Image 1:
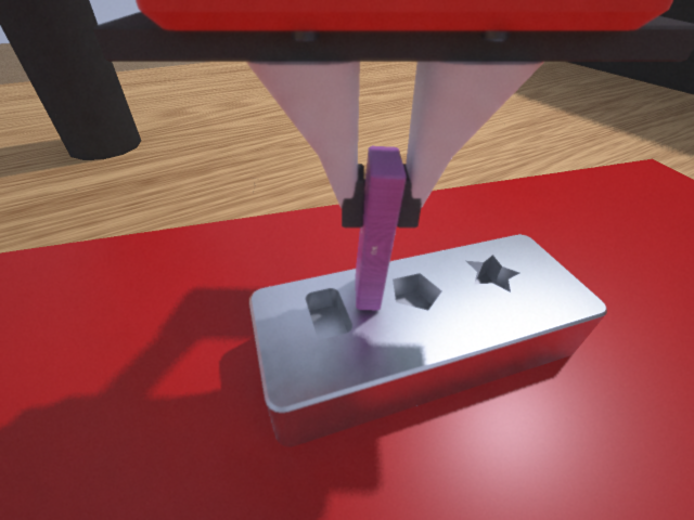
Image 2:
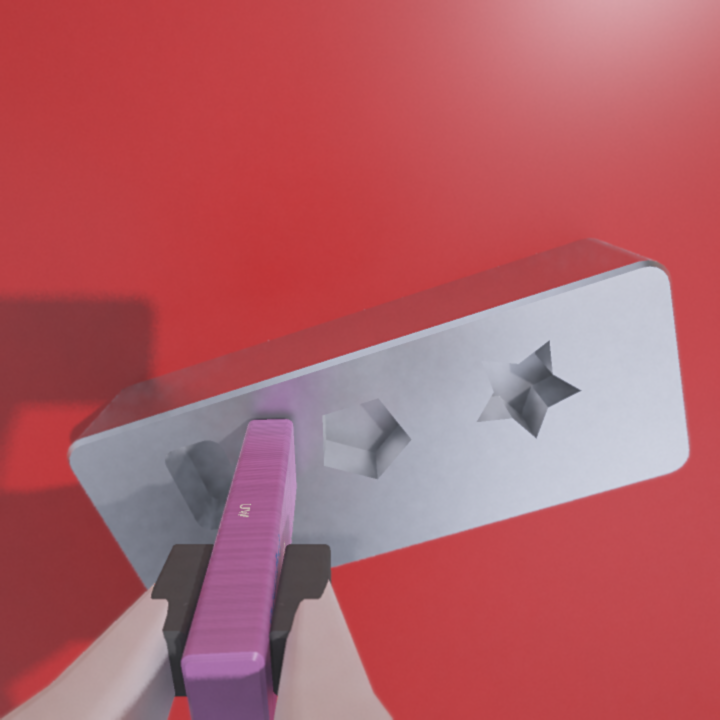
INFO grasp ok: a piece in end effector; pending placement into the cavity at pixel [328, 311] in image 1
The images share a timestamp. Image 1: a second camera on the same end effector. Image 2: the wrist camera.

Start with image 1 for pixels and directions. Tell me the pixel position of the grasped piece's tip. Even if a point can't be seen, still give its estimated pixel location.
(367, 292)
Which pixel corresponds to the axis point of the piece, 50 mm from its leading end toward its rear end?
(385, 165)
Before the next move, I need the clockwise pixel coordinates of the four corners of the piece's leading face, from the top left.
(356, 276), (376, 276), (379, 310), (357, 309)
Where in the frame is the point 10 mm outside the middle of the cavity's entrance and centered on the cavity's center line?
(327, 291)
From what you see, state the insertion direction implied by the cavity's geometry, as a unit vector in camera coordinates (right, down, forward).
[-0.03, 0.74, 0.67]
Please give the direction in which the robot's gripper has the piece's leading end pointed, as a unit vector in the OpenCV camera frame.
[-0.06, 0.73, 0.68]
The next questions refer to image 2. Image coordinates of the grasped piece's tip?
(273, 455)
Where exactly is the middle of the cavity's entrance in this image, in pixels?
(209, 486)
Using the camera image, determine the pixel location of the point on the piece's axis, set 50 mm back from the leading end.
(230, 698)
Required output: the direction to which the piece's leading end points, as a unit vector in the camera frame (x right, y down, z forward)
[-0.06, -0.37, 0.93]
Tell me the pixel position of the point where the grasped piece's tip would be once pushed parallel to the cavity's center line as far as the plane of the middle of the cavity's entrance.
(274, 452)
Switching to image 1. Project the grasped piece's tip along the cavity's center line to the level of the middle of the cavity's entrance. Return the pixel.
(367, 294)
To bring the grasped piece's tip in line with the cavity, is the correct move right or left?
Left
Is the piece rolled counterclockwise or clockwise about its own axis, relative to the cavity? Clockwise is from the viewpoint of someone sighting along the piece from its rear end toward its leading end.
Clockwise
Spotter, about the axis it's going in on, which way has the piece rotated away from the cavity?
Clockwise
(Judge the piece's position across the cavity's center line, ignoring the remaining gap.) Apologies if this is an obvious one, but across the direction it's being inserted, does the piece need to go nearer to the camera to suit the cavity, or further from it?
nearer
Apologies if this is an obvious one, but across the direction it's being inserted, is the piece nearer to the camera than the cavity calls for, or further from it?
further
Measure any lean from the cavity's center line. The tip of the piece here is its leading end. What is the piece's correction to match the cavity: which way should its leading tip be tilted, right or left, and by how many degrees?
Right, 1.7 degrees
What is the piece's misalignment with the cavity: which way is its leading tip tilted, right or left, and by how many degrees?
Left, 1.7 degrees
